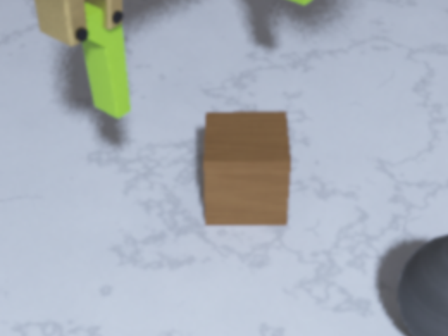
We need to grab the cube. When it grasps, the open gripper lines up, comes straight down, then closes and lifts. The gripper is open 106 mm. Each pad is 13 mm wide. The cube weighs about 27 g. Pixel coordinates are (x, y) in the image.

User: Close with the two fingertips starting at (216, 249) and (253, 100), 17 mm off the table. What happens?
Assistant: It's held firmly, and lifts cleanly.
